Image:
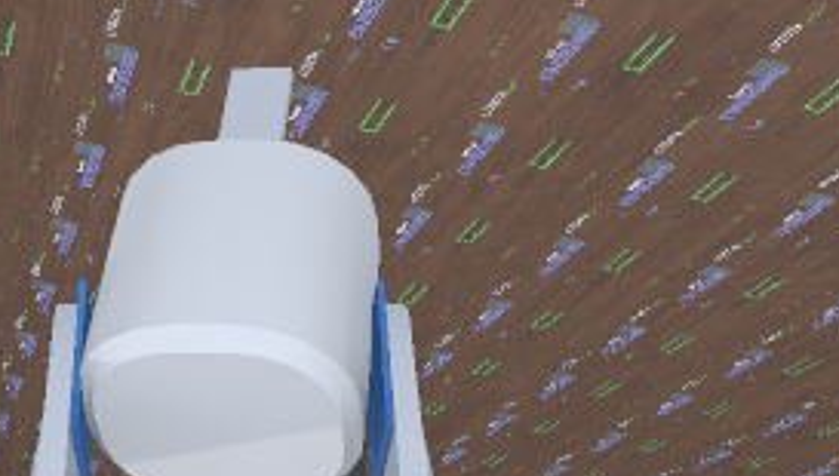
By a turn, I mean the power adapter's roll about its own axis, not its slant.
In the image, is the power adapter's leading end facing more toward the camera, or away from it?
Away

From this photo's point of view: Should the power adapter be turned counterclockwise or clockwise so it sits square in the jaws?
Clockwise

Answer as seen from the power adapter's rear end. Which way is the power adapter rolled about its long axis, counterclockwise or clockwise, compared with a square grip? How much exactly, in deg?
Counterclockwise, 9 deg
